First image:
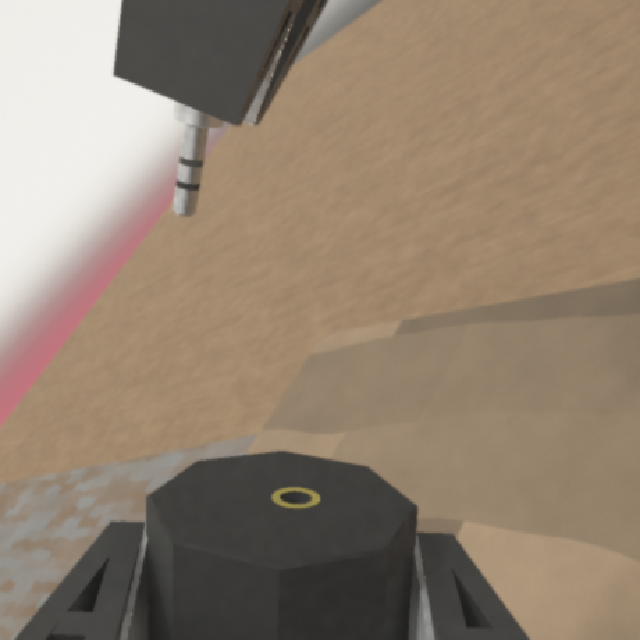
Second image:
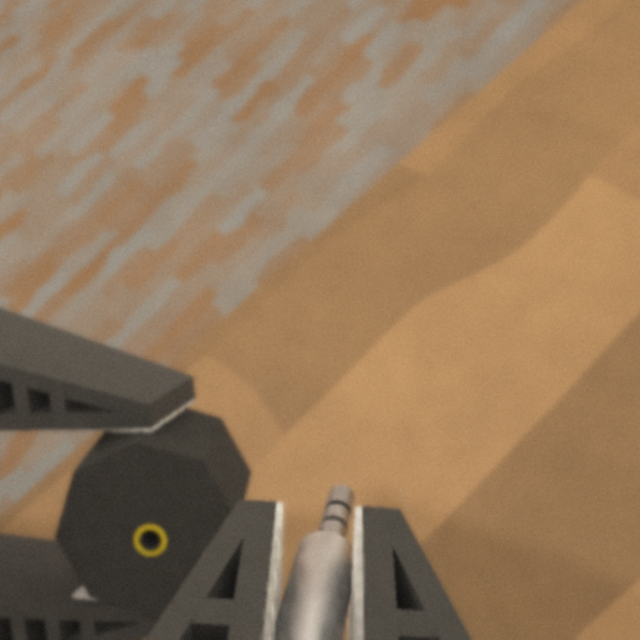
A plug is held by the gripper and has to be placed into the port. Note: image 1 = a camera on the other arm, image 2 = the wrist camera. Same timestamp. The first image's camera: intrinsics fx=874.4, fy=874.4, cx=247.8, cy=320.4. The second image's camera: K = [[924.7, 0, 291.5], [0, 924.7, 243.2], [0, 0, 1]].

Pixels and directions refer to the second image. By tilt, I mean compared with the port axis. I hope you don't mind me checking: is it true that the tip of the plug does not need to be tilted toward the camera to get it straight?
Yes

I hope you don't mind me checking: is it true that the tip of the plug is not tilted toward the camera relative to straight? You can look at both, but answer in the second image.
No
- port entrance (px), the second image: (150, 540)
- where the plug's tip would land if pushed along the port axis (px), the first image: (183, 402)
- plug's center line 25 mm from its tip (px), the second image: (311, 619)
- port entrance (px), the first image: (295, 497)
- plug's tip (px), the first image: (183, 214)

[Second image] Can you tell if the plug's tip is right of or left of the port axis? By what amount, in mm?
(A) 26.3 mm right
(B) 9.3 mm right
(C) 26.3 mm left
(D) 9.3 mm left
A

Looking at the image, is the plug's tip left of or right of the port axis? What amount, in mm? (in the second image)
right, 26.3 mm
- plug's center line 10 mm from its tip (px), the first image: (193, 148)

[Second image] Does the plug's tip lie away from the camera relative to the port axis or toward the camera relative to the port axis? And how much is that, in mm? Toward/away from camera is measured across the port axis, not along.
toward, 28.2 mm
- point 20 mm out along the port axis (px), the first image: (301, 333)
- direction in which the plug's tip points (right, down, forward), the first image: [-0.17, 0.91, 0.38]
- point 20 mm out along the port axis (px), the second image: (123, 598)
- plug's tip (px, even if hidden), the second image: (342, 494)
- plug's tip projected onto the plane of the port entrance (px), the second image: (341, 425)

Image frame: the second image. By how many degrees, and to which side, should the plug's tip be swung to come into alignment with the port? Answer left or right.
5 degrees, left

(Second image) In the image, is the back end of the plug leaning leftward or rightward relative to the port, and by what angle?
Leftward, 5°
